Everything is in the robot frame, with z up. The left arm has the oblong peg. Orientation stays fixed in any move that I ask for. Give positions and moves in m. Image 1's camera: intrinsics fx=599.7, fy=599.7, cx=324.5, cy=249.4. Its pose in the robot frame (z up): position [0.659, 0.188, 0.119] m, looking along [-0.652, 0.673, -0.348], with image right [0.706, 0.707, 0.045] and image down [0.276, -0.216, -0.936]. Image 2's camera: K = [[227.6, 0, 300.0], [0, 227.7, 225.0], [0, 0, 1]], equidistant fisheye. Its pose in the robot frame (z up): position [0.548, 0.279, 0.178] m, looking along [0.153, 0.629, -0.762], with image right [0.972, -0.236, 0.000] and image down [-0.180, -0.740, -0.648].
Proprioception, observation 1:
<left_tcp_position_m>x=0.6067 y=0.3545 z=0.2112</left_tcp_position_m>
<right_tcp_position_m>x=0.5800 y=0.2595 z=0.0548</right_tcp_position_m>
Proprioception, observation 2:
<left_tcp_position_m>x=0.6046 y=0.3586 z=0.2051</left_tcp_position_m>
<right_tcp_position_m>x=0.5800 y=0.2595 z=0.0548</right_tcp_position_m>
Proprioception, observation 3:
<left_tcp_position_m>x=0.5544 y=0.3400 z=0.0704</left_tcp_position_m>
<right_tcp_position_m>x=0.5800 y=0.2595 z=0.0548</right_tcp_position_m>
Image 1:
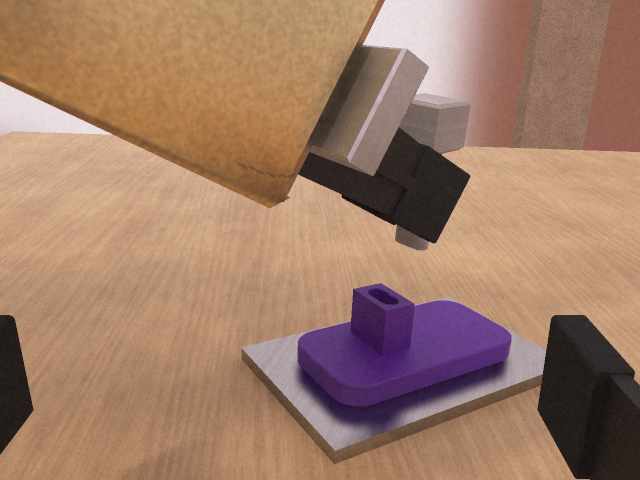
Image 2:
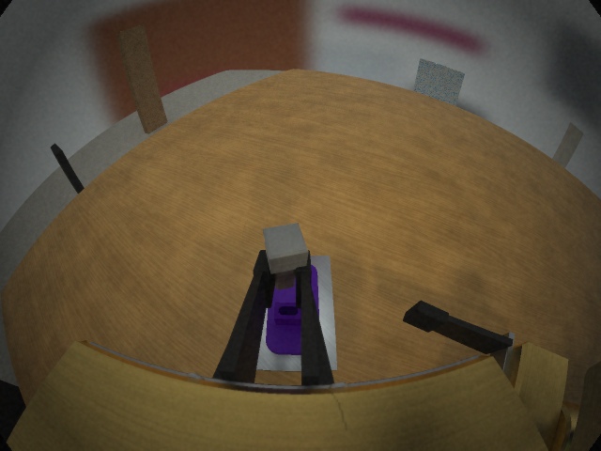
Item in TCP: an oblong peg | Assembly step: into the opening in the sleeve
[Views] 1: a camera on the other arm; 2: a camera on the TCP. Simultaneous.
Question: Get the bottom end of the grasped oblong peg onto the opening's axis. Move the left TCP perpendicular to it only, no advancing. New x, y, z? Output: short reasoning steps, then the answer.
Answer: Now at x=0.5544 y=0.3400 z=0.0704
Move by x=-0.0010 y=-0.0108 z=0.0000
x: 0.5544 - 0.0010 = 0.5534
y: 0.3400 - 0.0108 = 0.3292
z: 0.0704 + 0.0000 = 0.0704
So: x=0.5534 y=0.3292 z=0.0704
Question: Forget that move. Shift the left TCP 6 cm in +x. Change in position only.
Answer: x=0.0600 y=0.0000 z=0.0000
